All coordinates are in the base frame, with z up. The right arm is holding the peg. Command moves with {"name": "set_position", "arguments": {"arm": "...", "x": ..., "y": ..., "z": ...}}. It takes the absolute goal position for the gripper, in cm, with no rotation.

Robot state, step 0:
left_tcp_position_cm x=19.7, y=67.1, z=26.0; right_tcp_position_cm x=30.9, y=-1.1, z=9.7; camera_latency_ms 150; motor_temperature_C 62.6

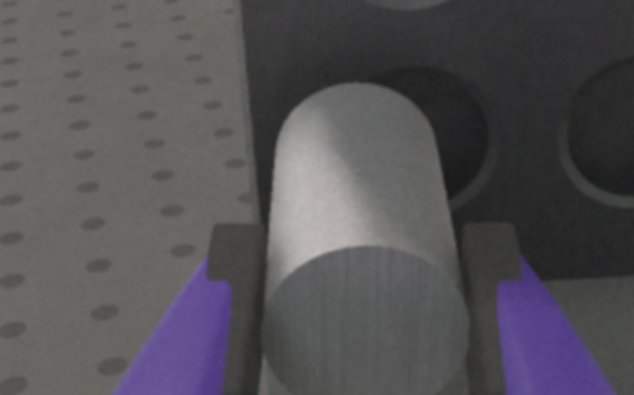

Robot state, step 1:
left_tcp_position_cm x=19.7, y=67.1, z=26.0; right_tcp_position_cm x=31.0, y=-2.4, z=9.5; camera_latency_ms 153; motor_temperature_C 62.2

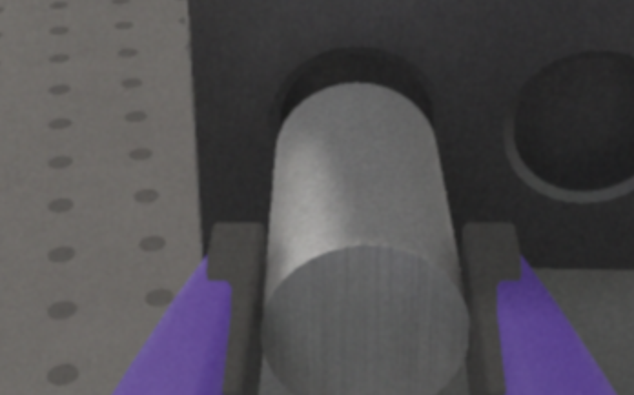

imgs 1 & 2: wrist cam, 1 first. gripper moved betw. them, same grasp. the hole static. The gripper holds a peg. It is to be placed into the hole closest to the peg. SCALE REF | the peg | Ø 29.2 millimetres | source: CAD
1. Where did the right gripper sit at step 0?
x=30.9, y=-1.1, z=9.7
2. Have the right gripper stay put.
{"name": "set_position", "arguments": {"arm": "right", "x": 31.0, "y": -2.4, "z": 9.5}}
